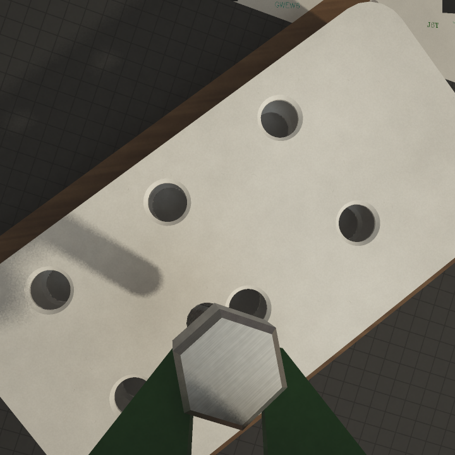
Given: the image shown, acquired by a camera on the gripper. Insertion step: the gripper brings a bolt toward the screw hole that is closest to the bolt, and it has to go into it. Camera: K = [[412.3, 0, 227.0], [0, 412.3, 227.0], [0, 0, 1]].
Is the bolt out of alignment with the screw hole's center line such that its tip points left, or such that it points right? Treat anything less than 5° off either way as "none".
none

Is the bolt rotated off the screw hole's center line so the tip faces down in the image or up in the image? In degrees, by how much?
3° down

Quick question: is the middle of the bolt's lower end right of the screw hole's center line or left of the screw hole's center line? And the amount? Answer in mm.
19 mm left

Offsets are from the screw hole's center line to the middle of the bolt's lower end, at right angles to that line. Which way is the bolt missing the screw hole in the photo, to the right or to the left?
It's missing it to the left.

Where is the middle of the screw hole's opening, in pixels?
(248, 308)

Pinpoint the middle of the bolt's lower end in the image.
(206, 322)

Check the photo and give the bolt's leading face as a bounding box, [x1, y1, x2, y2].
[188, 303, 225, 341]

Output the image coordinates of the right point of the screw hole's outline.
(267, 308)

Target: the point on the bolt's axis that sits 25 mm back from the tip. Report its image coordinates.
(213, 335)

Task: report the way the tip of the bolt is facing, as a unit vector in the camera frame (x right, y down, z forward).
[-0.14, 0.06, 0.99]

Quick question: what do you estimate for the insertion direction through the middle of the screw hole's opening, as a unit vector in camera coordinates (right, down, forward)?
[-0.08, 0.01, 1.00]

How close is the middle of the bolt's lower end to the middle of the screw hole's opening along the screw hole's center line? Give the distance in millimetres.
Unclear from nearly end-on: about 8 to 28 mm. A look from the side would settle it.

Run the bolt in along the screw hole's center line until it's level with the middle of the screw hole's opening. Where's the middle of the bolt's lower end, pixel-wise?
(205, 310)

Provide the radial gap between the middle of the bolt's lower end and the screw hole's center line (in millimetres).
19

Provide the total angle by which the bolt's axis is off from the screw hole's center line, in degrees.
4
